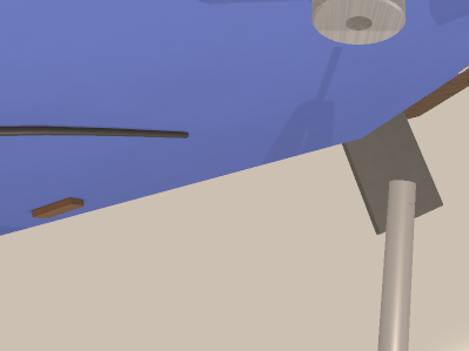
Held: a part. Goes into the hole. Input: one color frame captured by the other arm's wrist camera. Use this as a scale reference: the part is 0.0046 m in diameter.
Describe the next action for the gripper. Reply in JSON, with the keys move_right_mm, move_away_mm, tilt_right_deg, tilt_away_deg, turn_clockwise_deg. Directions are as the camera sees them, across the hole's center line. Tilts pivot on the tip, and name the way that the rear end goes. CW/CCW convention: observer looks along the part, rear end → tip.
{"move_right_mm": -7.0, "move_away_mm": -6.4, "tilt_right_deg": 6, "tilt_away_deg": 2, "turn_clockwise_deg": 0}
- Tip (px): (402, 183)
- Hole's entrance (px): (358, 23)
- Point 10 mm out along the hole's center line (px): (358, 74)
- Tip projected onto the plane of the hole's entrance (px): (397, 39)
